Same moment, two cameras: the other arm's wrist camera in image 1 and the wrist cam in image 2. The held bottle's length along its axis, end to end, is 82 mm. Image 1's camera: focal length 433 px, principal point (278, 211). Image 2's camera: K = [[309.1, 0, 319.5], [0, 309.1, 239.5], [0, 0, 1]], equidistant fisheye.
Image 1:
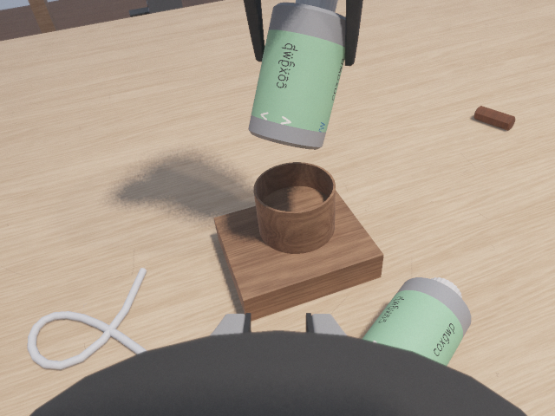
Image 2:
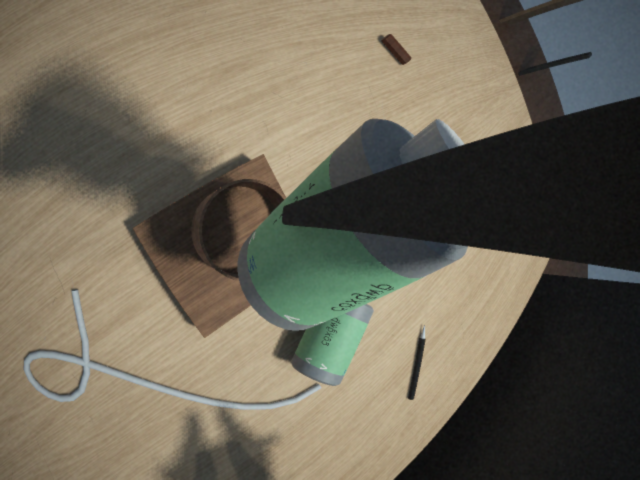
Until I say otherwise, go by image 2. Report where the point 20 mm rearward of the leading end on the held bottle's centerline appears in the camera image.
(315, 257)

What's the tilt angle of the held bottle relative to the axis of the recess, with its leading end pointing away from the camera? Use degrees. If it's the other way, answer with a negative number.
-6

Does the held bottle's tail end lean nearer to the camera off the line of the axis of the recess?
No

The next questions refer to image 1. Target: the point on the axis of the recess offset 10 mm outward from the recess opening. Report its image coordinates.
(293, 174)

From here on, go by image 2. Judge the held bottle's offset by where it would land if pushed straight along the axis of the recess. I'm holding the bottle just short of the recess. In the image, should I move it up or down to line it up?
up

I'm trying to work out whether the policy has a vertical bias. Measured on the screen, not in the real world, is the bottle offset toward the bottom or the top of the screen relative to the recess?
Bottom

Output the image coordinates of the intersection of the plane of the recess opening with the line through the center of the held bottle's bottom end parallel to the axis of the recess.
(250, 265)

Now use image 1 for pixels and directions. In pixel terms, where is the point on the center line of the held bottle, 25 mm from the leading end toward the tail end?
(294, 97)

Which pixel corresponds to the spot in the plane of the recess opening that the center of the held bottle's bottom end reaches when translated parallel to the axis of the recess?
(289, 203)

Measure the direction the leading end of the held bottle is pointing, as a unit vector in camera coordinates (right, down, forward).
[-0.22, 0.94, 0.26]

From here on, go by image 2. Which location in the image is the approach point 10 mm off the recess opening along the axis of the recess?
(256, 230)

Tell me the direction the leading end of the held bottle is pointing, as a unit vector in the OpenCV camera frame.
[-0.60, 0.45, 0.66]

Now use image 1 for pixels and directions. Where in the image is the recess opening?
(294, 185)

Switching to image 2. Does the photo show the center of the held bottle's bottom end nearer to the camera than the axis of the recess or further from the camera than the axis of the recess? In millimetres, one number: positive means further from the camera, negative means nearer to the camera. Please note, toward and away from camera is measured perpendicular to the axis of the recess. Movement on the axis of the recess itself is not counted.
3.9

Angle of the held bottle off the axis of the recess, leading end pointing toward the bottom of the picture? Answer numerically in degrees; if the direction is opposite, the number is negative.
30

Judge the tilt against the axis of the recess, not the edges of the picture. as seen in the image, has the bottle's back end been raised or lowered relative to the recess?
it's been raised.

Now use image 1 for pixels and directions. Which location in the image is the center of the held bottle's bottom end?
(284, 140)

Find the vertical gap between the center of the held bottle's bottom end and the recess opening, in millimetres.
48.1

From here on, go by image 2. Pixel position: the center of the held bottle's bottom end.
(285, 277)

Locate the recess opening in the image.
(250, 230)
